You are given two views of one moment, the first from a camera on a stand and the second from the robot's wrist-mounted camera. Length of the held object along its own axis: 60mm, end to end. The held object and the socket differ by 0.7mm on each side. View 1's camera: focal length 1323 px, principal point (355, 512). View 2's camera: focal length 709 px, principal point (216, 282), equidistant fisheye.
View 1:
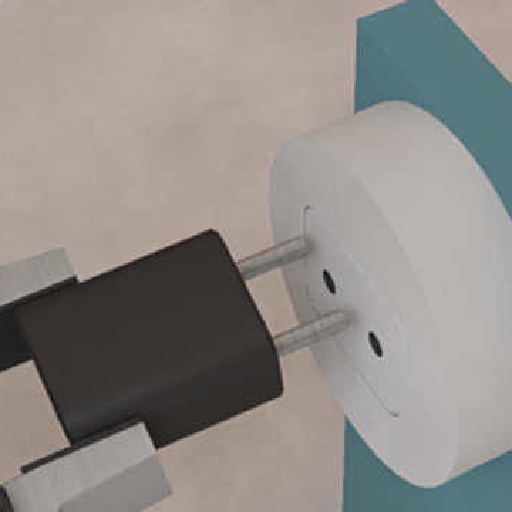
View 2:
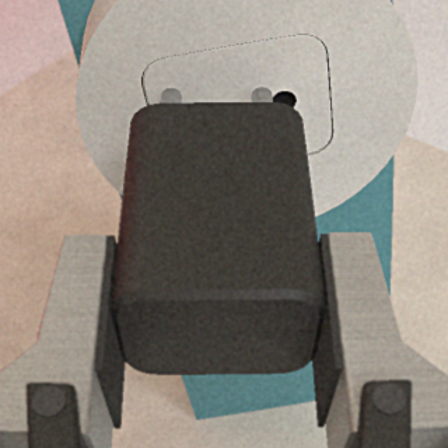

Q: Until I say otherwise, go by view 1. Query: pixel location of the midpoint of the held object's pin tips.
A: (325, 280)

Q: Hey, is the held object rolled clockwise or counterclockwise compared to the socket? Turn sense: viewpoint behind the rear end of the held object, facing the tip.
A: clockwise

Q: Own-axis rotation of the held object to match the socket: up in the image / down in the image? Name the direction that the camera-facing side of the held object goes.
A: up

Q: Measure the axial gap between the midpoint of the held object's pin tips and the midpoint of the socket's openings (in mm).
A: 3.5

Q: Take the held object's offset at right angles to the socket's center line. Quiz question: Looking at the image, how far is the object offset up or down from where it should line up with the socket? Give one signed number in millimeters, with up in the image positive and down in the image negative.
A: +8.1 mm

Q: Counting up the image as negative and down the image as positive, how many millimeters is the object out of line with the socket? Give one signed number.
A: -8.1 mm

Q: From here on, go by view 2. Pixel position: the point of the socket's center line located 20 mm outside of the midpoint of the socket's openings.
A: (252, 163)

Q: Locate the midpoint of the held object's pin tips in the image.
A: (216, 93)

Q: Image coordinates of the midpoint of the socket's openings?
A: (241, 108)

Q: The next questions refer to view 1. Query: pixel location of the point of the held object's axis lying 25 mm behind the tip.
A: (213, 327)

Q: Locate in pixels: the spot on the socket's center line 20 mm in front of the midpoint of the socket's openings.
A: (266, 350)

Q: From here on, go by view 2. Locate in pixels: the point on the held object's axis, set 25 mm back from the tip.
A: (217, 178)

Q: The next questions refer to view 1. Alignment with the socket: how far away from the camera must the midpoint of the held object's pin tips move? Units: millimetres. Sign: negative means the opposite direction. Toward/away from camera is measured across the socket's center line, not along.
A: +3.0

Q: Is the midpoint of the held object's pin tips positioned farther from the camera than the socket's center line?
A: no

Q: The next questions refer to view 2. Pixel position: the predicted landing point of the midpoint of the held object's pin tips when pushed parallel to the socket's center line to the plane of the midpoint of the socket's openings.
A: (215, 85)

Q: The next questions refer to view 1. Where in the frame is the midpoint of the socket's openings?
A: (351, 312)

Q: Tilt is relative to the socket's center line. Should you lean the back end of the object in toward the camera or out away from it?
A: toward

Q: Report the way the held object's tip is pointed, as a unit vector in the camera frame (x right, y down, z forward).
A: [0.90, -0.41, 0.13]

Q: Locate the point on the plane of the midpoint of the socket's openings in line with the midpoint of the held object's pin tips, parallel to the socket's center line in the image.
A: (340, 274)
